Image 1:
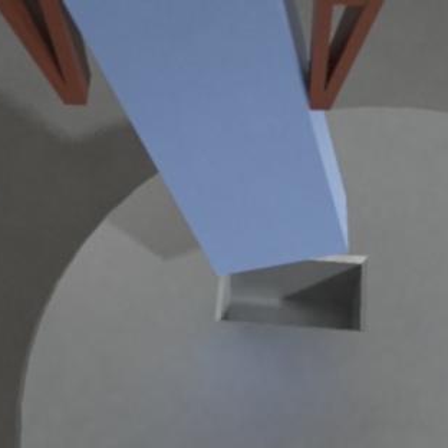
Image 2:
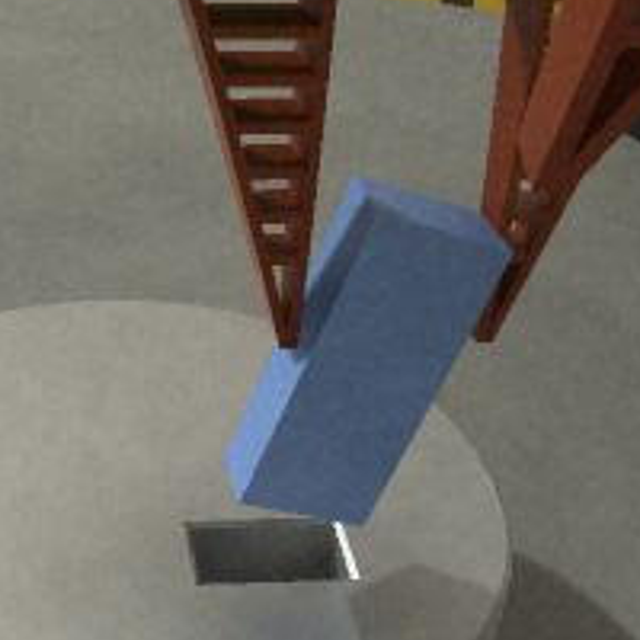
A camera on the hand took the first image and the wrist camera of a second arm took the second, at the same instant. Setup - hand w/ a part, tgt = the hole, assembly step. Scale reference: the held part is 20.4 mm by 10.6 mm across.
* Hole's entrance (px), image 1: (292, 288)
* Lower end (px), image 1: (281, 236)
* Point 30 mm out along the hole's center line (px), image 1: (303, 149)
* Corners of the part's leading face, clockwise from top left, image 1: (220, 222), (345, 197), (348, 252), (217, 275)
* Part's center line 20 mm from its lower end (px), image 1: (240, 133)
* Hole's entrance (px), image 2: (270, 549)
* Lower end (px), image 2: (293, 492)
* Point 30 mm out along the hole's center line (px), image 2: (288, 384)
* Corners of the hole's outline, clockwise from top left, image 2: (189, 524), (334, 520), (352, 576), (201, 581)
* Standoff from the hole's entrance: 11.7 mm
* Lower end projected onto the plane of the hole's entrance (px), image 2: (286, 553)
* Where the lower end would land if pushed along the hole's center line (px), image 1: (279, 282)

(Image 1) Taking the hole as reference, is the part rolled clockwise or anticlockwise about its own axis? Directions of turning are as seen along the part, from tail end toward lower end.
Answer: Anticlockwise

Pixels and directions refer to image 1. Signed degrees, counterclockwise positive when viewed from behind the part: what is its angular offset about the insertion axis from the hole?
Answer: +4

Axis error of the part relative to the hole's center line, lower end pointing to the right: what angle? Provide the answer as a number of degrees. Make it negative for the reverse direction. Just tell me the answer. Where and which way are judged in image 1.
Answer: 17

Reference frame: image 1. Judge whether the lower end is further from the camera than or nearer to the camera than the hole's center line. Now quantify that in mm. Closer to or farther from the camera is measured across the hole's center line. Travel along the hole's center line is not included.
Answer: 1.0 mm further

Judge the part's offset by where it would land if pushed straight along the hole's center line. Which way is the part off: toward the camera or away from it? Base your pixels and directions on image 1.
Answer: Away from the camera, 1.0 mm.

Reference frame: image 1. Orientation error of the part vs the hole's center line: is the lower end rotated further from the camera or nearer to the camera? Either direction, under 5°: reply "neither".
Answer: neither
